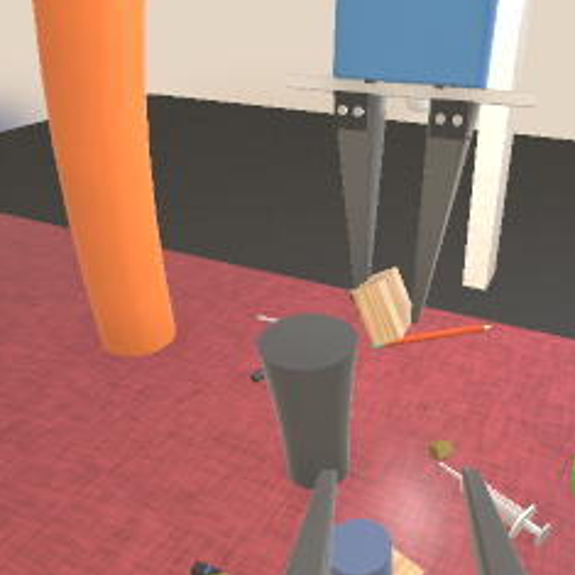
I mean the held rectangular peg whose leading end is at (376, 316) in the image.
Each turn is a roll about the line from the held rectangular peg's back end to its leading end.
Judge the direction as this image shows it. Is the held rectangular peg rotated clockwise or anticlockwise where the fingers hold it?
anticlockwise

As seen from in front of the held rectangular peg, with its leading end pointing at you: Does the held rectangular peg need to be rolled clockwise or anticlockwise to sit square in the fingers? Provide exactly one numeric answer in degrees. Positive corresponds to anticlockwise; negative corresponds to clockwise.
-27.4

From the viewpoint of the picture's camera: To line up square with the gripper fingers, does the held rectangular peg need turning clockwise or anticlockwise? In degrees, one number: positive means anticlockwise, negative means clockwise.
-27.4

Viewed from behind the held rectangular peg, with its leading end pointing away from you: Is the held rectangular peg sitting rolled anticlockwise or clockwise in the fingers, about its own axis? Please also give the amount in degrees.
clockwise, 27.4 degrees
